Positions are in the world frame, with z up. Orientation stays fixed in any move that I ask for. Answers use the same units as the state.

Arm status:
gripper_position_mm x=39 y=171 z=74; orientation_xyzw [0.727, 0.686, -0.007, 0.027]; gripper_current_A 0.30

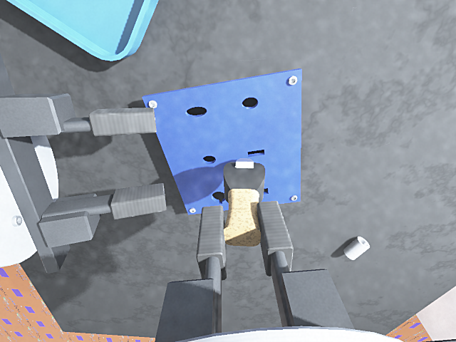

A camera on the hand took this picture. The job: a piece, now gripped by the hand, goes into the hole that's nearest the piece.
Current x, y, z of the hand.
x=39 y=171 z=74
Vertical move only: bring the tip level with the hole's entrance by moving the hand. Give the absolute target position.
x=39 y=171 z=69
